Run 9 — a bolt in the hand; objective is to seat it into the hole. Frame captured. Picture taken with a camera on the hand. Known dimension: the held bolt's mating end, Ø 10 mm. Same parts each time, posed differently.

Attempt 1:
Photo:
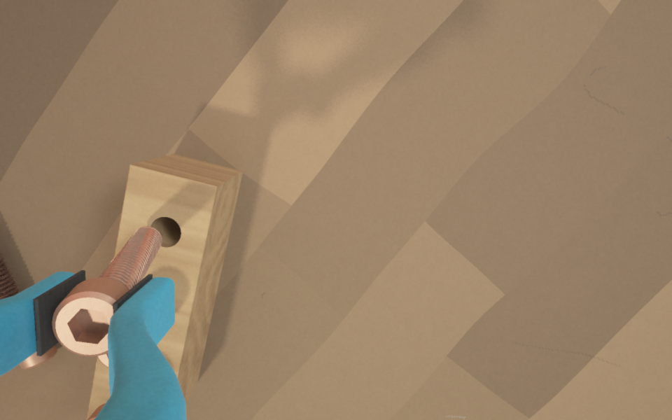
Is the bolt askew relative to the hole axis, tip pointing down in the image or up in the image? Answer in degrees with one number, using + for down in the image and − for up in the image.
-2.2
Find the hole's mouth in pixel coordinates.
(165, 232)
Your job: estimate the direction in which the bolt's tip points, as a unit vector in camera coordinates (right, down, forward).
[-0.18, -0.23, 0.96]

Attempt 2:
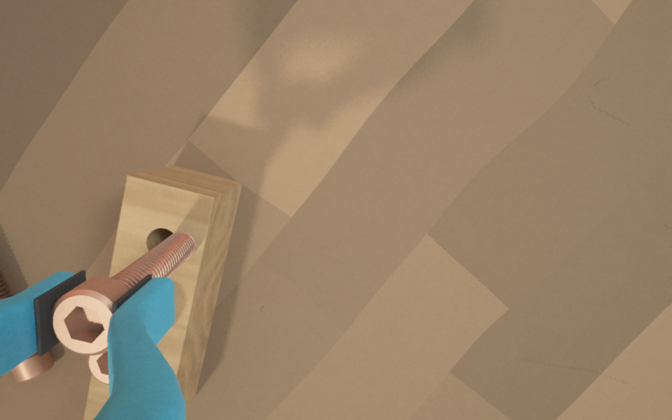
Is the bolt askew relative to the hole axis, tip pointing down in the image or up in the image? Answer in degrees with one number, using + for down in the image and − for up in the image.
-1.4
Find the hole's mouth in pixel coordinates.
(162, 243)
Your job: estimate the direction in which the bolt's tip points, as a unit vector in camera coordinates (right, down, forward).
[0.01, -0.20, 0.98]

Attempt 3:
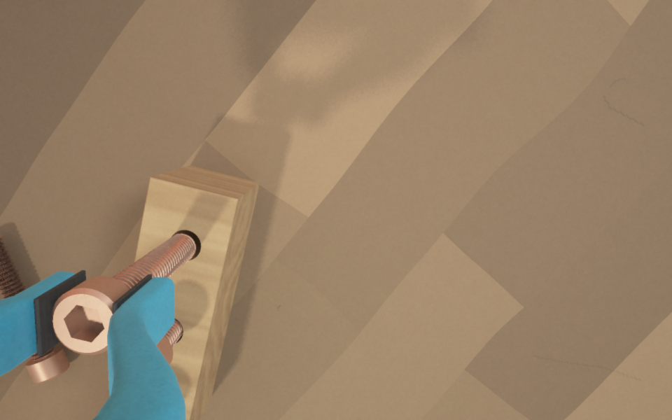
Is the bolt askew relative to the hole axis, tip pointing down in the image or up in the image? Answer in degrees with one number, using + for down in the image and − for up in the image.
0.0
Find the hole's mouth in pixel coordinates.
(185, 245)
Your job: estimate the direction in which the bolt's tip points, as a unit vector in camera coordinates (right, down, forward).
[0.01, -0.18, 0.98]

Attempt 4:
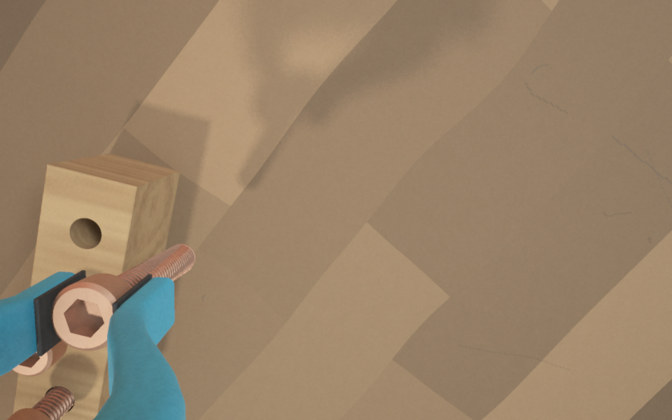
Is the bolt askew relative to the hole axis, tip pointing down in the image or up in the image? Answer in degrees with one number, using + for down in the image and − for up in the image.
5.2
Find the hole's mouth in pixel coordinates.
(85, 233)
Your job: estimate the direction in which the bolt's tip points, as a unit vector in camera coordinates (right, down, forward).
[0.00, -0.11, 0.99]

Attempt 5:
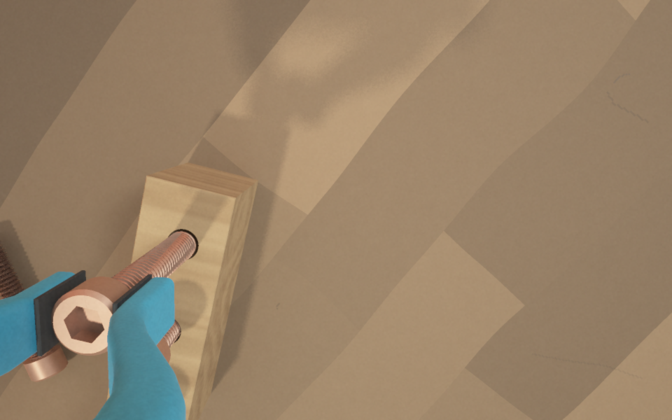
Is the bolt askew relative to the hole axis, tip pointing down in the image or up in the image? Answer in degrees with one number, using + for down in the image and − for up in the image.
0.0
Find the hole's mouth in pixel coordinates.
(182, 244)
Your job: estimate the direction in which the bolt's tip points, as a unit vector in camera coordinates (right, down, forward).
[0.01, -0.20, 0.98]
